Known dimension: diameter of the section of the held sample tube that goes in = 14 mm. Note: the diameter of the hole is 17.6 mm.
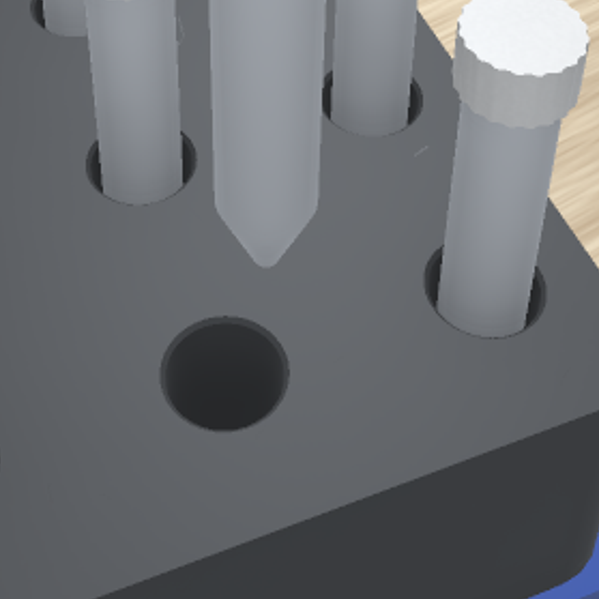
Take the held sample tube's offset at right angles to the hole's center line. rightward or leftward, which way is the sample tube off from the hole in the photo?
rightward
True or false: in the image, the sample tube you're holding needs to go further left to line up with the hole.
True
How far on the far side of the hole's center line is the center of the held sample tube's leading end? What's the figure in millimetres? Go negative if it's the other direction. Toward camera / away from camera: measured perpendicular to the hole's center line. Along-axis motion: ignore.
2.7
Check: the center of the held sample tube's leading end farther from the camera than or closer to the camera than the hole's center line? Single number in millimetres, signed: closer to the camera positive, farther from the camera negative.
-2.7
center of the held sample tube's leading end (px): (266, 256)
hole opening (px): (224, 372)
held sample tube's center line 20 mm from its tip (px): (266, 158)
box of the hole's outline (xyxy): [165, 320, 284, 427]
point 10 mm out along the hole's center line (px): (223, 330)
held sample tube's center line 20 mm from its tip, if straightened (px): (266, 158)
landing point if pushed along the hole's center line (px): (265, 355)
